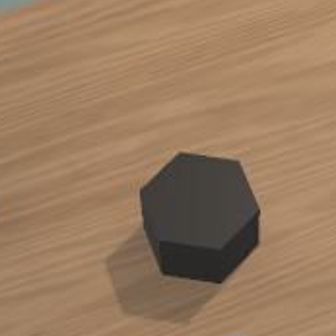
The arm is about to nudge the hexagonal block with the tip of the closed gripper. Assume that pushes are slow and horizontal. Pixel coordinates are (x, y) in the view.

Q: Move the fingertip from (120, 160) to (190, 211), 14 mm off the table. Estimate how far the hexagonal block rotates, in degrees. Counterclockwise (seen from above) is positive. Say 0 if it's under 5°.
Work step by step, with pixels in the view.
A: In the view, it goes mostly right.
The center of mass is at (200, 218).
The push's line passes through the center of mass.
Pushing right, through the center of mass, slides it with almost no turn.
Answer: 0
